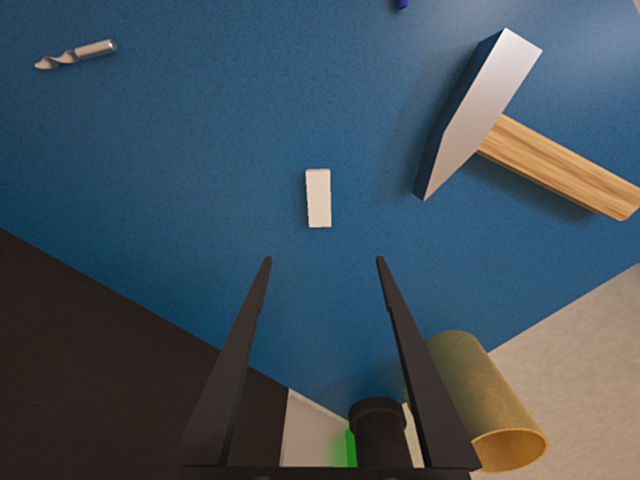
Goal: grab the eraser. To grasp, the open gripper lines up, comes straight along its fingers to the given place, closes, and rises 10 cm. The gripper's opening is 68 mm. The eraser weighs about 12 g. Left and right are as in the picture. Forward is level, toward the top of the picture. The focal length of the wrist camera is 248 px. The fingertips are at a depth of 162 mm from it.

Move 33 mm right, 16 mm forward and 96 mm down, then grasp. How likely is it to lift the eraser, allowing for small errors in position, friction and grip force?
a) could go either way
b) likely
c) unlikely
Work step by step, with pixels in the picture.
Open fingertips: (323, 196) and (392, 196)
Their height above the table: 8 mm
Way in: a finger hits the eraser at (322, 201).
Answer: c
